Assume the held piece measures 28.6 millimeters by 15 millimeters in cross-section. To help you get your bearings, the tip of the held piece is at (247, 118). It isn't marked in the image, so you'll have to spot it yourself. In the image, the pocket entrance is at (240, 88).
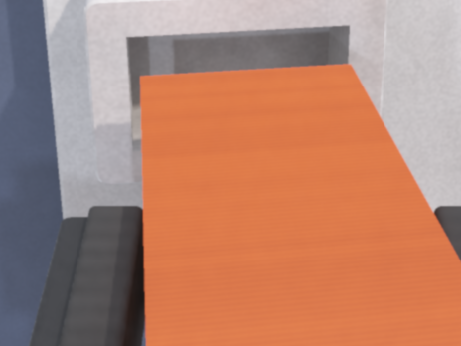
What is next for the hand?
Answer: It's lined up and straight, so push it straight in.
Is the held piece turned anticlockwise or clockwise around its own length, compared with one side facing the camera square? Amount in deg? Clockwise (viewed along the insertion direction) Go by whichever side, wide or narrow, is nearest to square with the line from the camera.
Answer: clockwise, 13°
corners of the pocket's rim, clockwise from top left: (126, 36), (349, 25), (344, 136), (132, 151)
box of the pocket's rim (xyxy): [126, 25, 349, 151]
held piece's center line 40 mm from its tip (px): (300, 327)
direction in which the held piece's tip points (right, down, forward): [-0.13, -0.35, 0.93]
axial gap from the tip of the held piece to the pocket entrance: 8.0 mm
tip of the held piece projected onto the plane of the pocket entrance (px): (240, 91)
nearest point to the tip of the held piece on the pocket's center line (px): (247, 115)
